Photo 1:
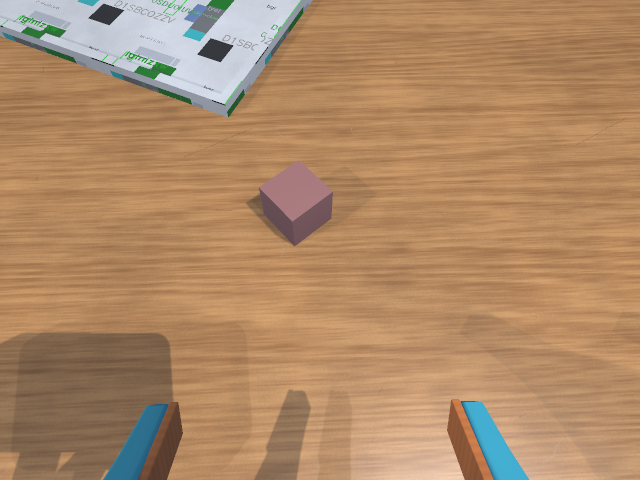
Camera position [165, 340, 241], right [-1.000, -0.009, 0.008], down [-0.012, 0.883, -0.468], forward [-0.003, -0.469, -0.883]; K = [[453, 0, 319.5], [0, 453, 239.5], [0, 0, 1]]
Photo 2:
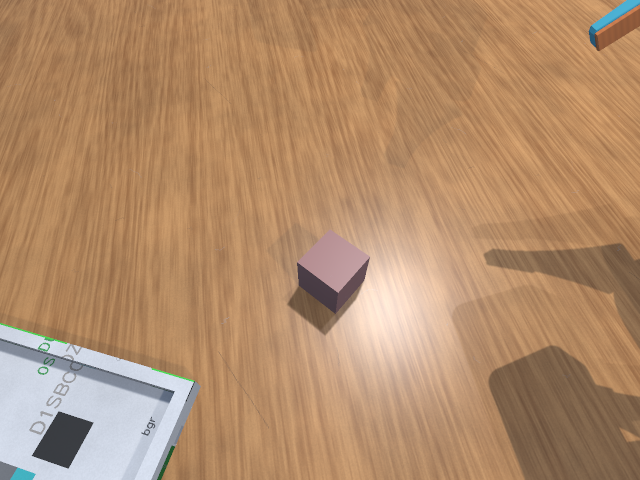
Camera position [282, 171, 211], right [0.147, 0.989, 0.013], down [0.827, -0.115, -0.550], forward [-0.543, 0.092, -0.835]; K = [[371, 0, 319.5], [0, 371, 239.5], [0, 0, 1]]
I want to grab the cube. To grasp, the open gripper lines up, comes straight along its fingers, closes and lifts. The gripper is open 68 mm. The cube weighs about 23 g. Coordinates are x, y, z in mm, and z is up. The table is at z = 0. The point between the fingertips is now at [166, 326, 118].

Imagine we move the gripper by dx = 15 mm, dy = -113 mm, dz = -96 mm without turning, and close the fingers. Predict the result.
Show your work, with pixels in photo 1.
Open fingertips: [230, 221] and [352, 220]
Their height above the table: 22 mm
Way in: clear.
The fingers overlap it by 8 mm from their tips.
They meet a corner or a slope.
That's too steep for friction to hold.
Answer: It slips out as the fingers close.

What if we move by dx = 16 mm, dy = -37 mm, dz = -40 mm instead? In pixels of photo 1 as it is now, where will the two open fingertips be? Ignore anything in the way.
[182, 323] and [366, 322]

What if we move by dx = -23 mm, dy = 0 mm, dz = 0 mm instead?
[270, 417] and [537, 415]

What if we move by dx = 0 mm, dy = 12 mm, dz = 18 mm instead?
[149, 467] and [477, 463]

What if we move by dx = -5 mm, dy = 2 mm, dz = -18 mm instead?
[215, 432] and [452, 429]

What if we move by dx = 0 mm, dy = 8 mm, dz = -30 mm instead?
[203, 455] and [426, 453]

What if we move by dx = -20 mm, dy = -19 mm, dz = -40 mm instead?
[277, 375] and [469, 373]
